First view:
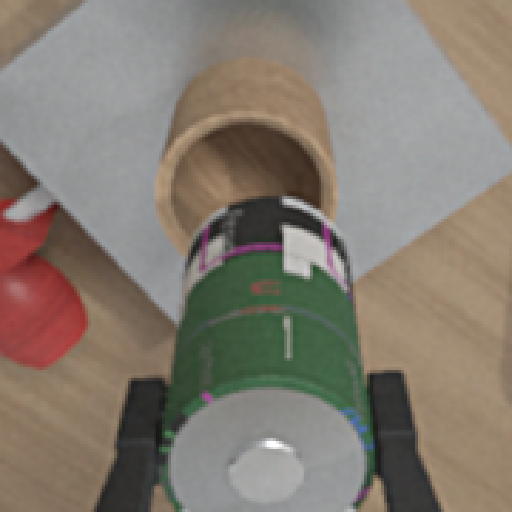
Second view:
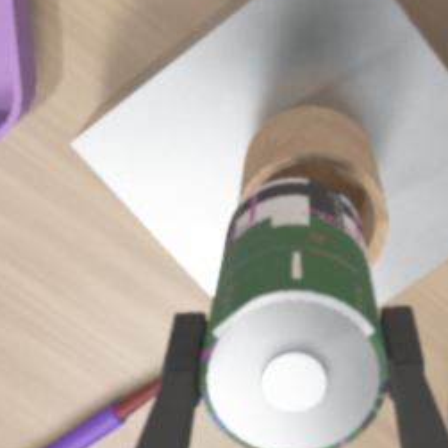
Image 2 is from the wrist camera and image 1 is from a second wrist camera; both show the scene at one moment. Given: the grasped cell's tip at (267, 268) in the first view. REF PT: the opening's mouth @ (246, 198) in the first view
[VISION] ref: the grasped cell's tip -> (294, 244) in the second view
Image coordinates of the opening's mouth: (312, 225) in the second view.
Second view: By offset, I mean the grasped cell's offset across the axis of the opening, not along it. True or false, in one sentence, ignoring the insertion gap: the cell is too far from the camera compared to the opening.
False, it is not too far from the camera.
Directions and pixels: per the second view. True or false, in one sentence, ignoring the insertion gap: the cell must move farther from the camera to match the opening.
True, it must move farther from the camera.
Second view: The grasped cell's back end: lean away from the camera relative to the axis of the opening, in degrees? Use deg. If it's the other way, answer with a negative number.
-3
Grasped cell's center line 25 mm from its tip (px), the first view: (267, 336)
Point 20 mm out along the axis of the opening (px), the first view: (244, 237)
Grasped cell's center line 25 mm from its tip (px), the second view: (294, 289)
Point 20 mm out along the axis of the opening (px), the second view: (313, 258)
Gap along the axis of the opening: 23.3 mm
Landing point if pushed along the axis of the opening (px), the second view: (294, 206)
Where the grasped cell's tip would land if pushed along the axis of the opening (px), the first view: (267, 220)
